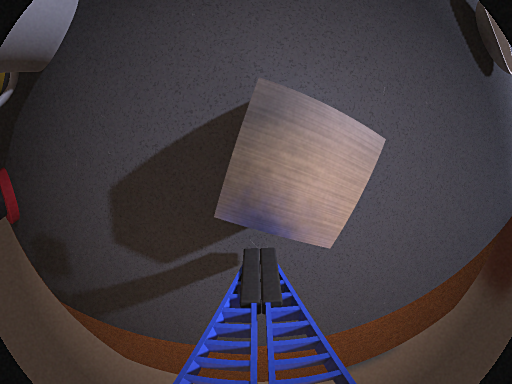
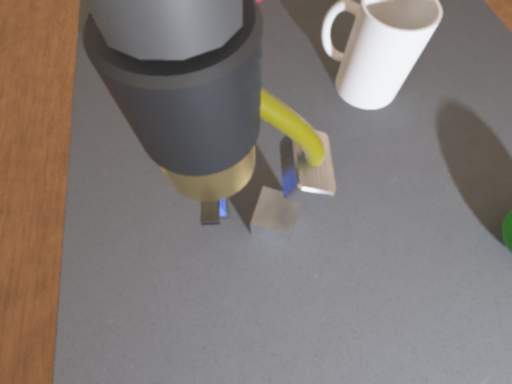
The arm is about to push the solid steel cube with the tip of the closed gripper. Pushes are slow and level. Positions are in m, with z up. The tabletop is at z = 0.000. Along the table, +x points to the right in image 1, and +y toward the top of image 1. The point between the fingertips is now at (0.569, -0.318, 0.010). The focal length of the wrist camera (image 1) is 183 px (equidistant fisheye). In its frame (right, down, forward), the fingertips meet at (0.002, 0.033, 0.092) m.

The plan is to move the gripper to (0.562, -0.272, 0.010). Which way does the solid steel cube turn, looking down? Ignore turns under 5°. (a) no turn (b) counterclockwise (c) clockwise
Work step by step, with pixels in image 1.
The push goes from (259, 255) to (244, 169).
In image 1, it goes mostly up.
The center of mass is at (291, 160). Projected to the push's height, it's at (286, 155).
The push's line passes left of the center of mass.
Pushing up, left of the center of mass, turns it clockwise.
Answer: c

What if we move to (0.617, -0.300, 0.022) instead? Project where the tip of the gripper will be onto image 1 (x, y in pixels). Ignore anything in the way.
(363, 236)

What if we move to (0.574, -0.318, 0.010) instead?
(269, 255)
